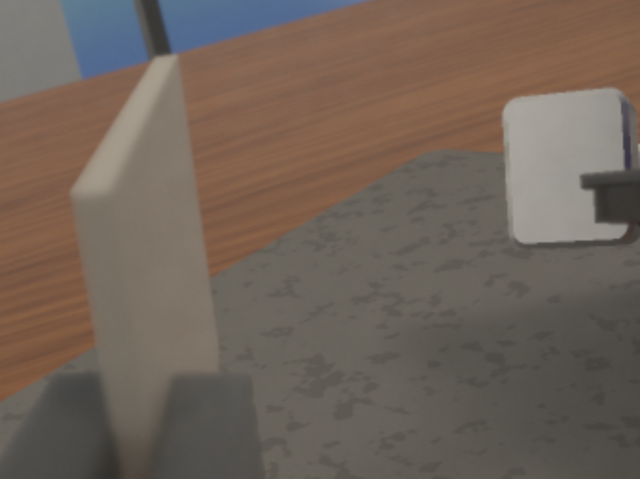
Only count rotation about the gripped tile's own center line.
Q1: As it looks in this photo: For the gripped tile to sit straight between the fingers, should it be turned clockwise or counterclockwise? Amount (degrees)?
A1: 7° clockwise
